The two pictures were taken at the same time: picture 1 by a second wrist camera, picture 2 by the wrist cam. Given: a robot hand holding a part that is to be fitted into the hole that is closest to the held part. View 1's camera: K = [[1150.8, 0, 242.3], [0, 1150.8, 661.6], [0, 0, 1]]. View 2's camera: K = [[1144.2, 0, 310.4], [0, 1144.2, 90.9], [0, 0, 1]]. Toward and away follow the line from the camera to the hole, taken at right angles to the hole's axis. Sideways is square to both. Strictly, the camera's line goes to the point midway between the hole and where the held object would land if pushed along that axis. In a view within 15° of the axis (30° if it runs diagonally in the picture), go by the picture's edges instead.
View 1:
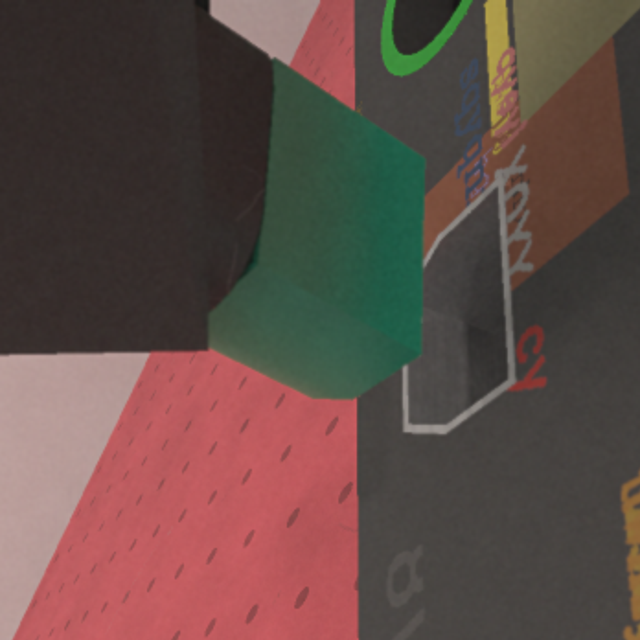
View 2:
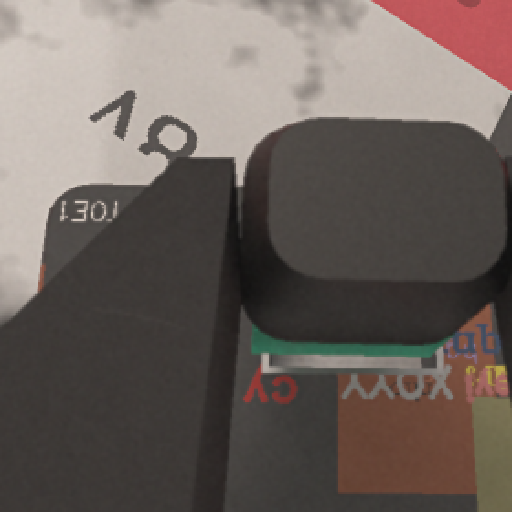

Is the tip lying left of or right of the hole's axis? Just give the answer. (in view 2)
left

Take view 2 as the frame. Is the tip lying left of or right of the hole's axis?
left

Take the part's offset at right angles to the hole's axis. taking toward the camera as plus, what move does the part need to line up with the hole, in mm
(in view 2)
-1.7 mm

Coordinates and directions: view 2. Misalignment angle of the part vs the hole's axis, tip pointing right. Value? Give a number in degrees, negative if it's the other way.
-4.0

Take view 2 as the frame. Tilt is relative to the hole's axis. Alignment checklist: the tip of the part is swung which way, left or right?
left

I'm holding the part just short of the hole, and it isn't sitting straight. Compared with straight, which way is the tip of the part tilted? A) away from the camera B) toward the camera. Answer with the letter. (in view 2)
A

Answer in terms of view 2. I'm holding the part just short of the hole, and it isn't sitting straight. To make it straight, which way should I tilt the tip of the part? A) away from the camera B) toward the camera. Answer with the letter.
B
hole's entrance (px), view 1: (452, 322)
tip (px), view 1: (368, 296)
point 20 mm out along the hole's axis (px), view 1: (269, 252)
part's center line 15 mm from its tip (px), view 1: (232, 218)
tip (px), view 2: (340, 293)
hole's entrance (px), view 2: (352, 310)
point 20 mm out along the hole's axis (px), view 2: (361, 254)
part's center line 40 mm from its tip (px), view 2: (384, 203)
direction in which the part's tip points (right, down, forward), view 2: [-0.07, 0.36, 0.93]
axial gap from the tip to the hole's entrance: 10.5 mm
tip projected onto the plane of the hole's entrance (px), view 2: (336, 320)
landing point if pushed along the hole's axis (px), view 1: (462, 332)

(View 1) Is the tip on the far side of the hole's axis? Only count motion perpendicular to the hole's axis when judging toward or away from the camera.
no

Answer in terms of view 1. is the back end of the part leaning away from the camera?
no

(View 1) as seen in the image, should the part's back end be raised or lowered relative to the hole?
it should be lowered.

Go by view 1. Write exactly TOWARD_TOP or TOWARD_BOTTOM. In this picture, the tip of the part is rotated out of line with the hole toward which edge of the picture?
TOWARD_BOTTOM
